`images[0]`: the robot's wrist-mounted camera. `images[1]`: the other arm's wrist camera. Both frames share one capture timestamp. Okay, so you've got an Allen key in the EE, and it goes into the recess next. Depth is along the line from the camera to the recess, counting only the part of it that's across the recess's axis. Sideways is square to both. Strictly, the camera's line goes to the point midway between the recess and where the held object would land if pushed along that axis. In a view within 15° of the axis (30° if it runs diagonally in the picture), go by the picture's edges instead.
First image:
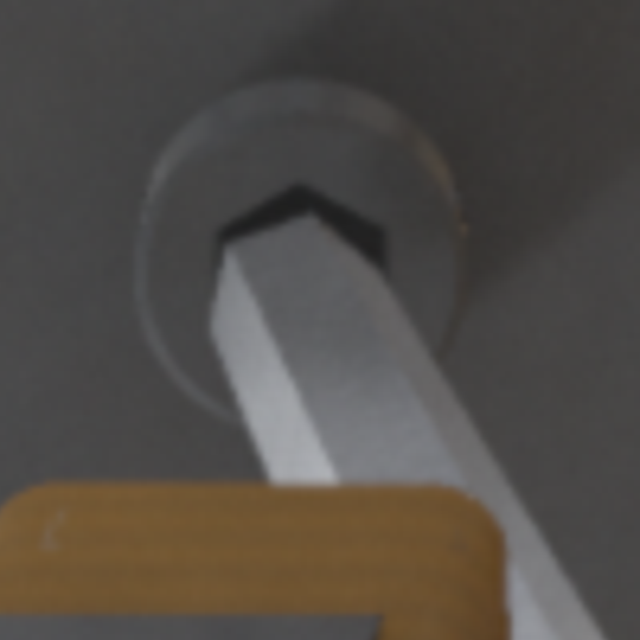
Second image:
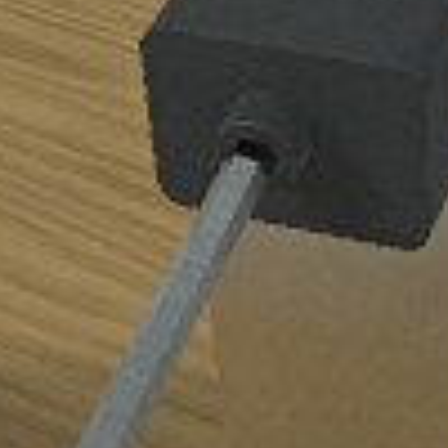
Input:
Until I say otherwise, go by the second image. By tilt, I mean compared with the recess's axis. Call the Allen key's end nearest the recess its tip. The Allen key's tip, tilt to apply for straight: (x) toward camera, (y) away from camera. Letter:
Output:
y
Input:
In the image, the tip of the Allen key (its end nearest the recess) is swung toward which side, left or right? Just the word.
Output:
left
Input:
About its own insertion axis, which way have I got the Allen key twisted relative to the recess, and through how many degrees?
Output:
Clockwise, through 13 degrees.
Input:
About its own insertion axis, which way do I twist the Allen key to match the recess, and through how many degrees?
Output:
Counterclockwise, through 13 degrees.
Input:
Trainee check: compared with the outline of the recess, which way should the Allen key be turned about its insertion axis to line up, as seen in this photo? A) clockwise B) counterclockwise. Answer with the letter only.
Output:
B
